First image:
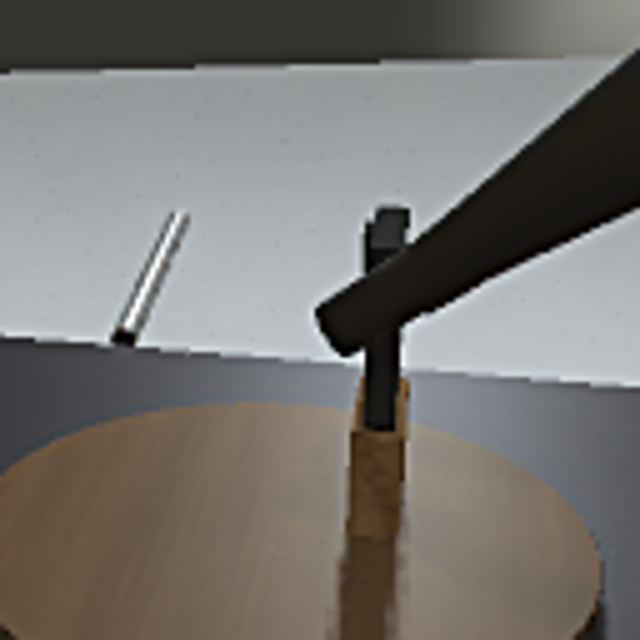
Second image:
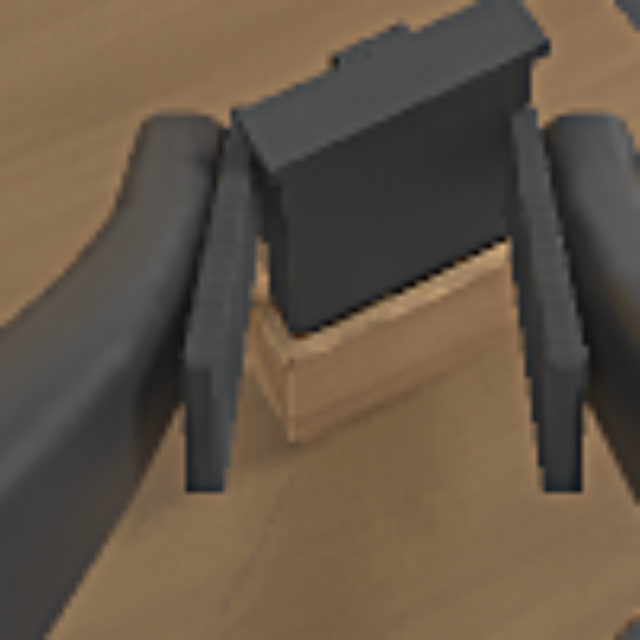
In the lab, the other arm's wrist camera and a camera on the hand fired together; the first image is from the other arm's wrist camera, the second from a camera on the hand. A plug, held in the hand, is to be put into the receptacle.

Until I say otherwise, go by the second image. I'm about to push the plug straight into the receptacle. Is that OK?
Yes. It's lined up and straight, so slide it straight in.
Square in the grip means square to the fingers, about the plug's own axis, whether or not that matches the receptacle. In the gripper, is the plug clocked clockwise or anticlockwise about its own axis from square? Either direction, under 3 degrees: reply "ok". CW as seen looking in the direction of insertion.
anticlockwise
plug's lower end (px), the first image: [381, 399]
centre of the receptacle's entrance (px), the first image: [381, 404]
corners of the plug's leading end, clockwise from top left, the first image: [370, 374], [399, 376], [393, 427], [362, 424]
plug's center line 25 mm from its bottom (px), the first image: [389, 243]
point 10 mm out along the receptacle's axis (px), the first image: [384, 342]
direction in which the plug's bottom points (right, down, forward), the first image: [-0.01, 0.96, 0.27]
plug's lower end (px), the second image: [394, 260]
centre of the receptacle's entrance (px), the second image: [394, 264]
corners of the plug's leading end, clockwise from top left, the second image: [267, 290], [488, 185], [518, 229], [295, 337]
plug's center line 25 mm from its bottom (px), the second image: [394, 96]
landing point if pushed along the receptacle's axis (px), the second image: [394, 264]
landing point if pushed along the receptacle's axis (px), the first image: [381, 404]
